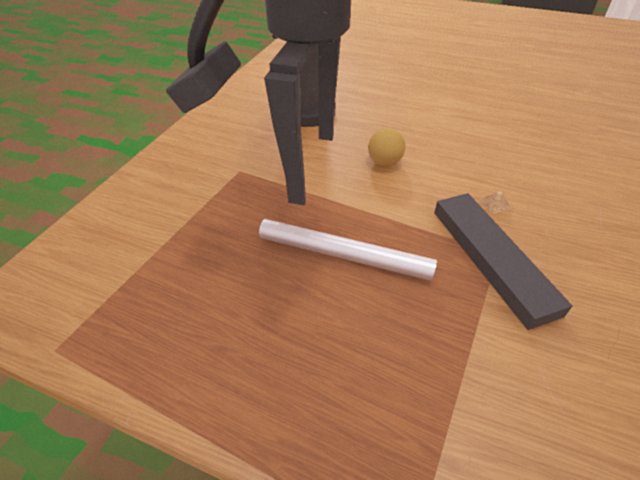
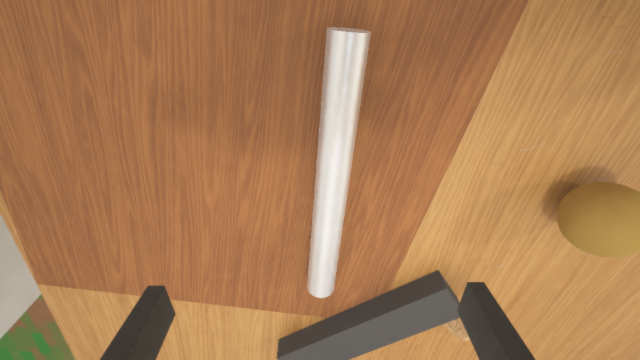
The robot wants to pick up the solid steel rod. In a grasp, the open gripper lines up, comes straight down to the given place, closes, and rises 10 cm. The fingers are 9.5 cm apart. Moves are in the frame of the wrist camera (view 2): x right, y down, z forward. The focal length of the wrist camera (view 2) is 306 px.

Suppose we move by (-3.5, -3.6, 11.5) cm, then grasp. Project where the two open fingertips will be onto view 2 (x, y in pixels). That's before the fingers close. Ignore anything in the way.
(200, 184) and (336, 183)

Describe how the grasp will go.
A finger hits the solid steel rod on the way in.

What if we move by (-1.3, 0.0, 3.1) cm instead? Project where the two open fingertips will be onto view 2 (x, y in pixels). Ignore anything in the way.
(176, 271) and (398, 269)

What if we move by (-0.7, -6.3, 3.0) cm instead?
(188, 124) and (413, 122)
